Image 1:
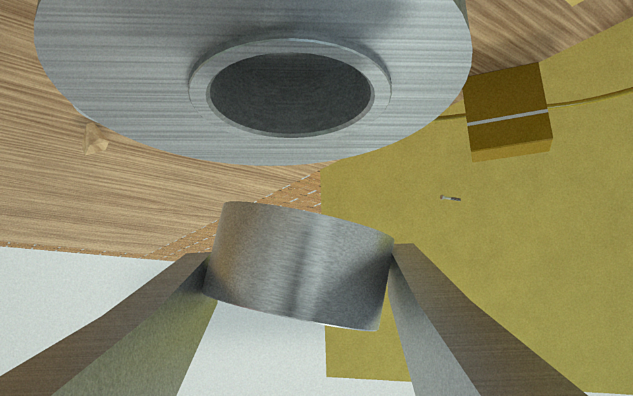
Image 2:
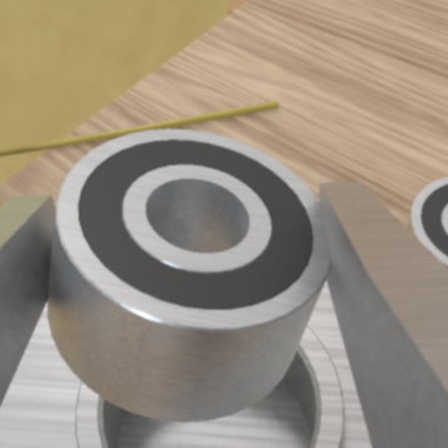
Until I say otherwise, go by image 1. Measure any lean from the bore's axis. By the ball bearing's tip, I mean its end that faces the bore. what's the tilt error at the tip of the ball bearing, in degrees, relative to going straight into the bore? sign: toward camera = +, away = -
+8°
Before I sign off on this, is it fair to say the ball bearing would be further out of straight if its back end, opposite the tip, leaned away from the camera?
Yes
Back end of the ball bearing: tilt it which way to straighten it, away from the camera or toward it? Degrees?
Toward the camera, 8°
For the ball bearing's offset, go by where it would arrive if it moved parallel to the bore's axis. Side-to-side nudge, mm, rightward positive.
-4 mm
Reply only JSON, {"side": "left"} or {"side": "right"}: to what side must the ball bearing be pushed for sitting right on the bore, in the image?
{"side": "left"}
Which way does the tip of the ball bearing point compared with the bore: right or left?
Right
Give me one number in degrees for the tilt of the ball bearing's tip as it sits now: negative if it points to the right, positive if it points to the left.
-13°
